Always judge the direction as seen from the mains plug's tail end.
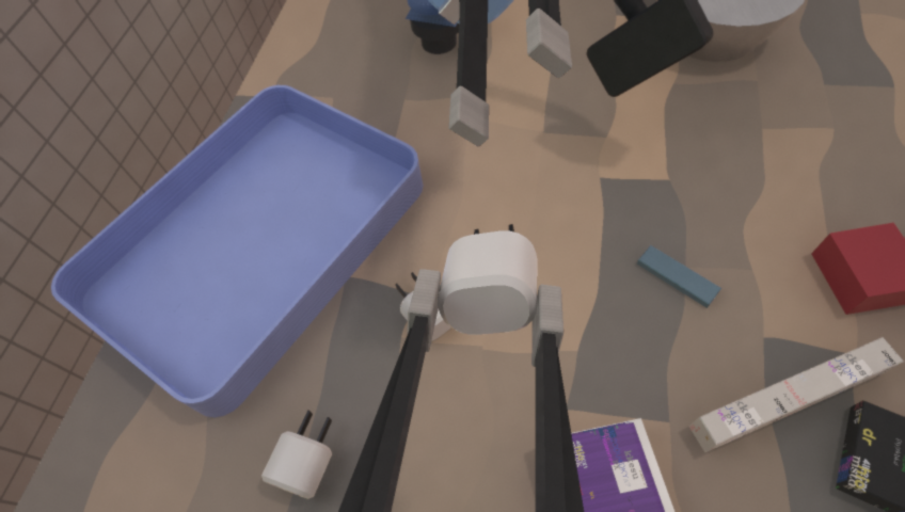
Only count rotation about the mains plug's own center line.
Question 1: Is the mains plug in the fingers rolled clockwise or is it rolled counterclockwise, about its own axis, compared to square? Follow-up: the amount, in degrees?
counterclockwise, 18.1°
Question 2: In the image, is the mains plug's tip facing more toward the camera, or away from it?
away
